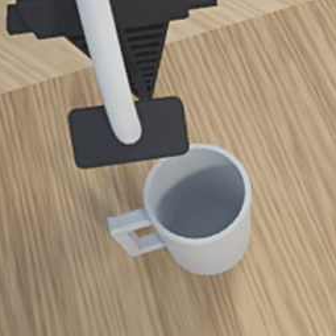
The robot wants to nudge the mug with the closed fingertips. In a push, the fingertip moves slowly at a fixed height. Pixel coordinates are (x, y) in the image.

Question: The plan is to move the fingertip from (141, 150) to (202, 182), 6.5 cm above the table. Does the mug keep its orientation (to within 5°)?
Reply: No.

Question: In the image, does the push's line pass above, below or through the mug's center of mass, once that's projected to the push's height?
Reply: Above it

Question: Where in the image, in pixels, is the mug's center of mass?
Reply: (195, 219)

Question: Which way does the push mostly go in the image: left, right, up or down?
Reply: right
